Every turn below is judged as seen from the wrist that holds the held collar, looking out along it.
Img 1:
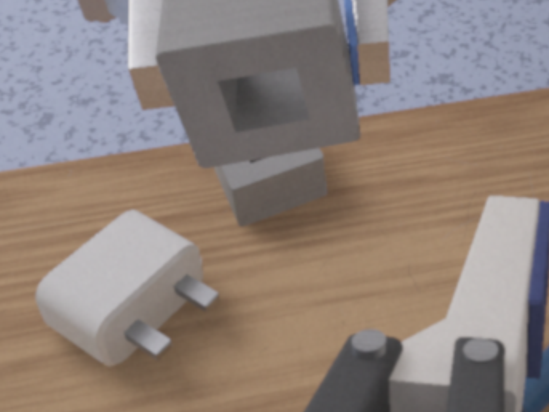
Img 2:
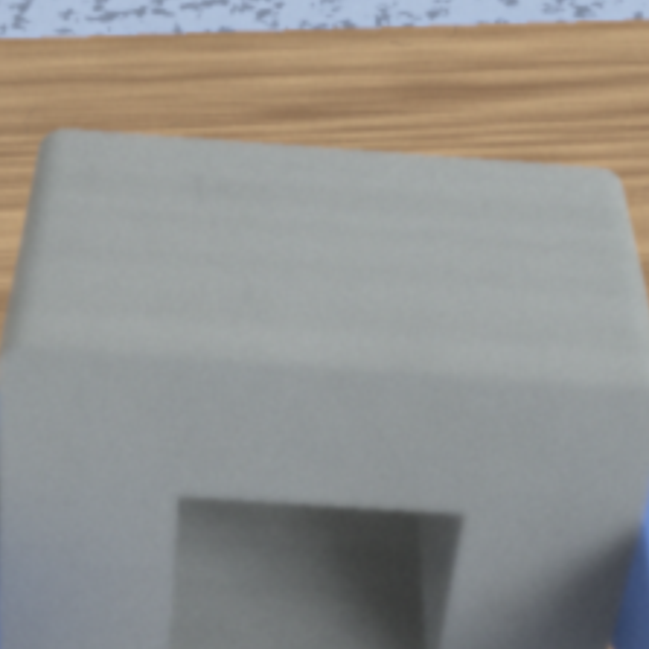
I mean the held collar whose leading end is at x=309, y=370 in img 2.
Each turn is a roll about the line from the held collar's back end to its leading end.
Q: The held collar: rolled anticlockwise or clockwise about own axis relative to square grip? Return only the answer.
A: clockwise
